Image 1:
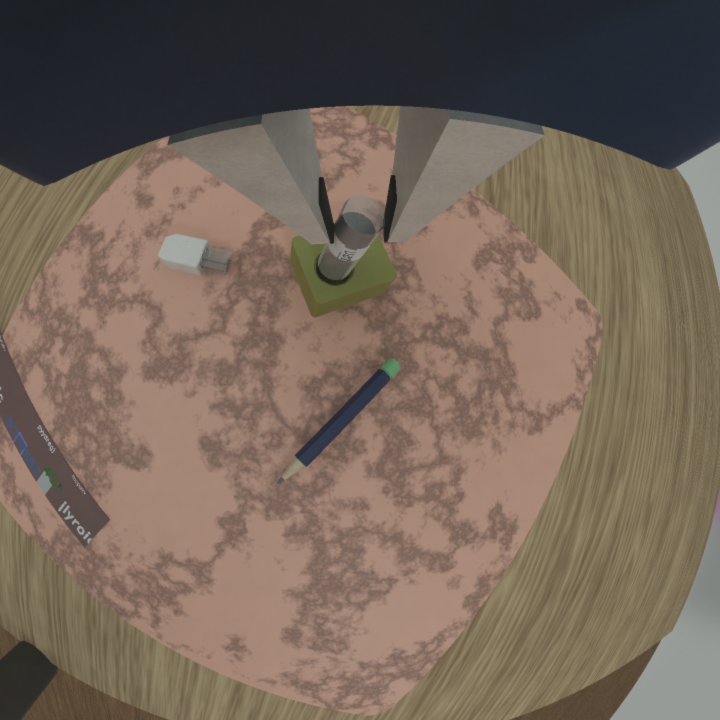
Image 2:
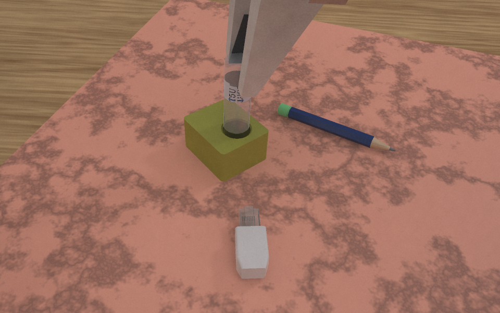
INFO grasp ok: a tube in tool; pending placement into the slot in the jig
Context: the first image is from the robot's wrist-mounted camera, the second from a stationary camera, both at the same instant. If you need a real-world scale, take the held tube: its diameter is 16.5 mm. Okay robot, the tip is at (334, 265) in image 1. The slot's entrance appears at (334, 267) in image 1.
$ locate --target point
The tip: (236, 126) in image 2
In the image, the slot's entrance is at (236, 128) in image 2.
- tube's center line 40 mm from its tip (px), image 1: (358, 224)
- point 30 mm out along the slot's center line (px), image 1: (346, 237)
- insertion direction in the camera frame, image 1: [-0.22, 0.16, 0.96]
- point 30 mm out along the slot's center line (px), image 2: (237, 89)
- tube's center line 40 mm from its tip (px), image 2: (238, 71)
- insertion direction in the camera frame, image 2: [-0.04, 0.72, 0.69]
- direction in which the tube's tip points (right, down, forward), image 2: [-0.05, 0.76, 0.65]
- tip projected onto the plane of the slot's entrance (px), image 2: (236, 128)
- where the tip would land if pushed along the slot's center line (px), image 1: (333, 266)
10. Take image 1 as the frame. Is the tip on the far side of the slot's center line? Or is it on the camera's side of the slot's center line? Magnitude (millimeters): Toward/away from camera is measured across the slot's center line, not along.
far side, 0.2 mm
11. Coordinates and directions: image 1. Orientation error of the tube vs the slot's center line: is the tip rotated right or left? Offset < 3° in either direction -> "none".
left
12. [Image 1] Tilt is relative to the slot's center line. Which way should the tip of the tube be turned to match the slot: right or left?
Right
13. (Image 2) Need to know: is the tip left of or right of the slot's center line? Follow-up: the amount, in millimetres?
left, 0.2 mm
